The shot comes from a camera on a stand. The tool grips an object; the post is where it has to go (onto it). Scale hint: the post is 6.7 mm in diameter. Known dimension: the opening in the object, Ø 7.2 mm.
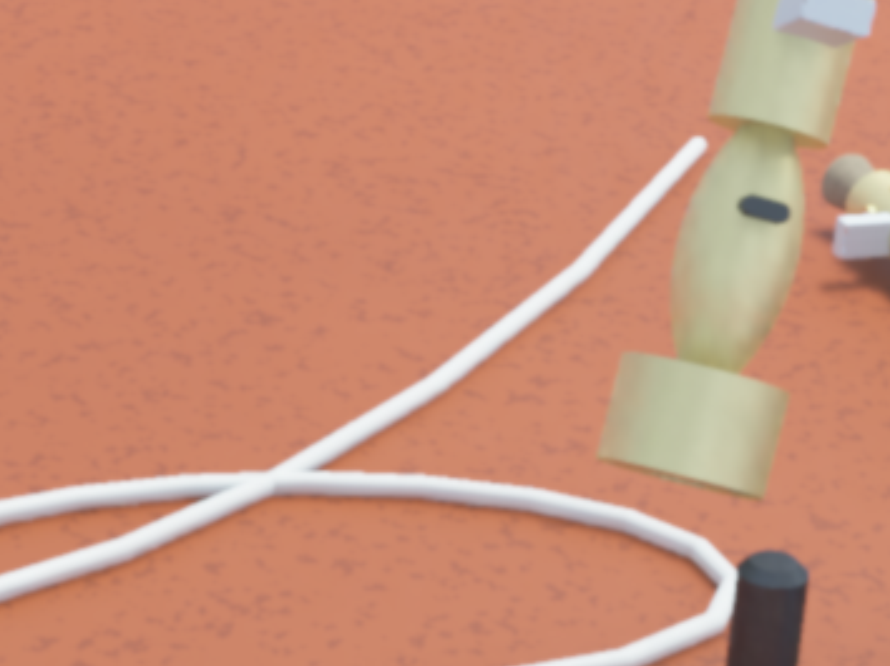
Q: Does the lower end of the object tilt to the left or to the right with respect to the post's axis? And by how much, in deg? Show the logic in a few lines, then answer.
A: Lower end at (678, 480)
30 mm back along its center line: (759, 163)
If it were straight, that would be at (711, 170)
The difference has a component of 45.7 px to the right
At about 11.19 px/mm, that's 45.7 / 11.19 = 4.1 mm
Its top leans asin(4.1 / 30) = 8° that way, so its lower end points to the left
=> left, 8 deg
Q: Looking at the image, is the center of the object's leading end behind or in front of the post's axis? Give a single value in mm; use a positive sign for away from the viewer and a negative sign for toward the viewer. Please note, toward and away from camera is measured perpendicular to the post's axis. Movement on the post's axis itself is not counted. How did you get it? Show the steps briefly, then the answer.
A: Lower end at (678, 480), post at (774, 560)
Gap along the axis ≈ 3.7 mm
Pushed straight on, it lands at (675, 517)
Its miss has a component of 32.0 px away from the viewer
Scale that way ≈ 4.76 px/mm
Offset = 32.0 / 4.76 = 6.7 mm
=> 6.7
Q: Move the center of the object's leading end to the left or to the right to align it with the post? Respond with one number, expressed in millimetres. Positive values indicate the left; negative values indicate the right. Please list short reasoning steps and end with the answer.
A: Lower end at (678, 480), post at (774, 560)
Gap along the axis ≈ 3.7 mm
Pushed straight on, it lands at (675, 517)
Its miss has a component of 103.6 px to the left
Scale that way ≈ 10.98 px/mm
Offset = 103.6 / 10.98 = 9.4 mm
=> -9.4
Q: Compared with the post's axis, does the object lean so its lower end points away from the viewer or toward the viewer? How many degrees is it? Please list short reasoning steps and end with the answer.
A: If it were straight, the object would be seen about 65° from end-on
It's seen about 92° from end-on
Its top leans 92 - 65 = 27° away from the viewer, so its lower end points toward the viewer
=> toward, 27 deg
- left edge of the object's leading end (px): (595, 459)
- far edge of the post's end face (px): (775, 549)
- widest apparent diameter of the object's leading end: 172 px
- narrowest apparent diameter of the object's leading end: 7 px
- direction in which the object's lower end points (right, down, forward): [-0.25, 0.97, 0.01]
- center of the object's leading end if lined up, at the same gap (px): (778, 523)
